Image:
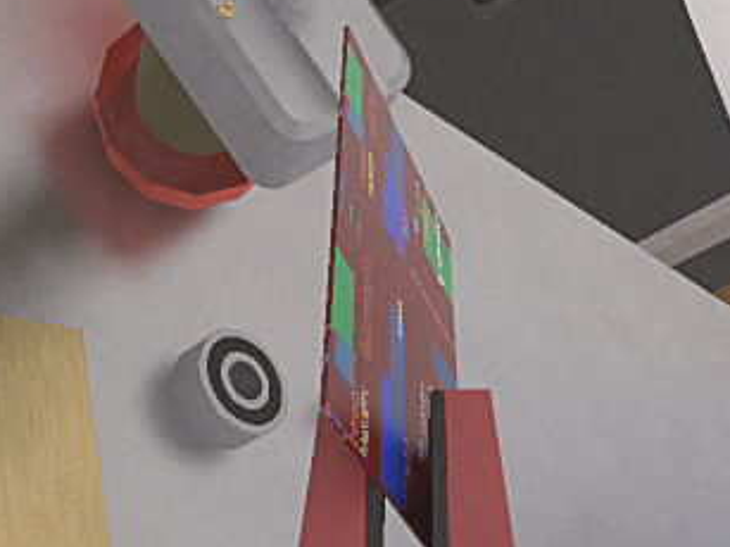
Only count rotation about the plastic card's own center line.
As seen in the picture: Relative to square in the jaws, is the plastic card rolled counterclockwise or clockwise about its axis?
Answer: counterclockwise
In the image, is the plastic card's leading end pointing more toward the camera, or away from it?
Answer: away
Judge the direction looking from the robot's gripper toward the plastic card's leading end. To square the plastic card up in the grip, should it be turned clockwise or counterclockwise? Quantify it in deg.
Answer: clockwise, 21 deg
